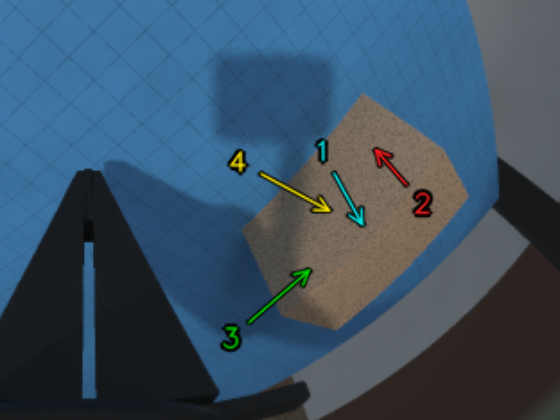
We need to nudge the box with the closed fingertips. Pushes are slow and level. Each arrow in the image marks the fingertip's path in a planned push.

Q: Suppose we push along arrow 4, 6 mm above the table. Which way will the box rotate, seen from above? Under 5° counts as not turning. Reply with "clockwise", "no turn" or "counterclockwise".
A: counterclockwise

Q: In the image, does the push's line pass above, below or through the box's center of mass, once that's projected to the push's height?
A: Below it

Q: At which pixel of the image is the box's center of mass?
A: (357, 218)
